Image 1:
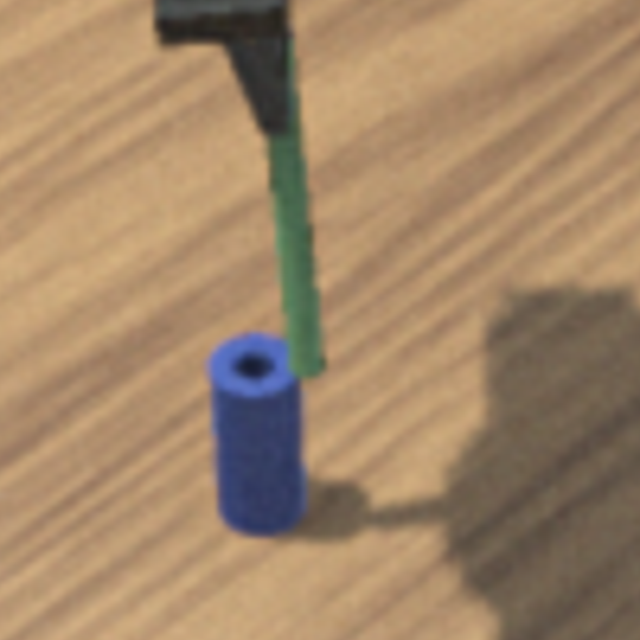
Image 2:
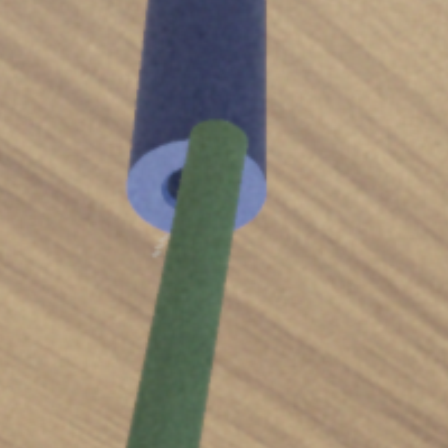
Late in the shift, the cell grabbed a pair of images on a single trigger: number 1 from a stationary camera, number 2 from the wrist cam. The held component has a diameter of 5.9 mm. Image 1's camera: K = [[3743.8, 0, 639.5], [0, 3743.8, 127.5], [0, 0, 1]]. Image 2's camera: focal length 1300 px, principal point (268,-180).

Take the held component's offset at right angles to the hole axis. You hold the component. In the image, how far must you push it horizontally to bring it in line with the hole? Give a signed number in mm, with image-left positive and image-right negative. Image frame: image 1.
+8 mm

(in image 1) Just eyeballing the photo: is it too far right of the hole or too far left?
It's too far right.

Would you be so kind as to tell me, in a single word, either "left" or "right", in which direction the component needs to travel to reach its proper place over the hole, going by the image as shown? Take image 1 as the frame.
left

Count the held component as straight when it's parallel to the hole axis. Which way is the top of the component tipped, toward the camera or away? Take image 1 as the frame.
away

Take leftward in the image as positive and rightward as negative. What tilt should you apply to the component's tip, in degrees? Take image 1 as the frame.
3°

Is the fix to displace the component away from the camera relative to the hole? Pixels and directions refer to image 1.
Yes
